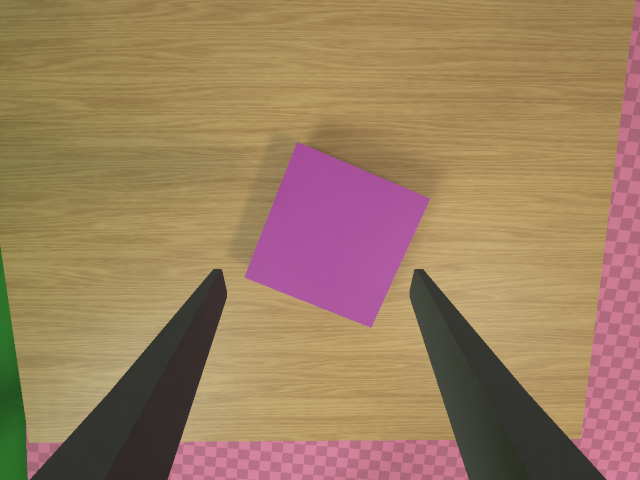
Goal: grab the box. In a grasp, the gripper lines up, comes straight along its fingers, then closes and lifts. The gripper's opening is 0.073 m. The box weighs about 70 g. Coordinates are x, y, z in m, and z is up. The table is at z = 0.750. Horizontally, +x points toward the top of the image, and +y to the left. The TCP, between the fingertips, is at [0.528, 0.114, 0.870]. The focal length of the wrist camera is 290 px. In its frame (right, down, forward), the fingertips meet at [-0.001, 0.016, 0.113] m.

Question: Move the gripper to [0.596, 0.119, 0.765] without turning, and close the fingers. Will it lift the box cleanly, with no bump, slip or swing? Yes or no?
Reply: No
